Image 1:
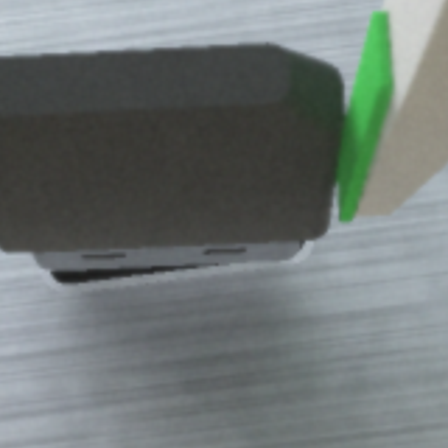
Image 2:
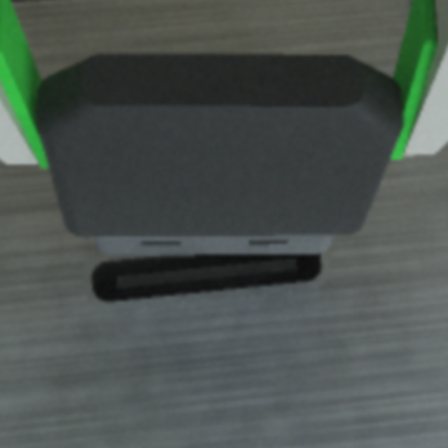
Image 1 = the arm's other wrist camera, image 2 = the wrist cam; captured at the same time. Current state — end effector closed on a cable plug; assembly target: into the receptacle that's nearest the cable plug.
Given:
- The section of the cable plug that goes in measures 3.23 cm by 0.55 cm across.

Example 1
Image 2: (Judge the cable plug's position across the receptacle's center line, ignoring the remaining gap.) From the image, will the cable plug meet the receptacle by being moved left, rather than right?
Yes
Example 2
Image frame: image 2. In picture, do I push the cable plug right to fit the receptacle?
No
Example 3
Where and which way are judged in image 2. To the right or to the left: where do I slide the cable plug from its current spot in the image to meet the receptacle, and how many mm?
To the left, 0.7 mm
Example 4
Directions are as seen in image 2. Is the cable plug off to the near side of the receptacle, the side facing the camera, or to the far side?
far
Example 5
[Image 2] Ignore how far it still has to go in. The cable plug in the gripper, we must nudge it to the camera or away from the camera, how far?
To the camera, 2.7 mm.
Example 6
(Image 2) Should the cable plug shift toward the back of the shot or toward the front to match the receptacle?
Toward the front
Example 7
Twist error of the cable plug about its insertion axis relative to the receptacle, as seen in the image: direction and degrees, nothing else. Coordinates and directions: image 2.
clockwise 5°
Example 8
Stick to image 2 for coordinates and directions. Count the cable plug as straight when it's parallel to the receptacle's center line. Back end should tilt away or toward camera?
toward
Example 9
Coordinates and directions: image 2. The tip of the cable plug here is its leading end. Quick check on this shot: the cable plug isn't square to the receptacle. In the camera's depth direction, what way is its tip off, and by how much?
Toward the camera, 2°
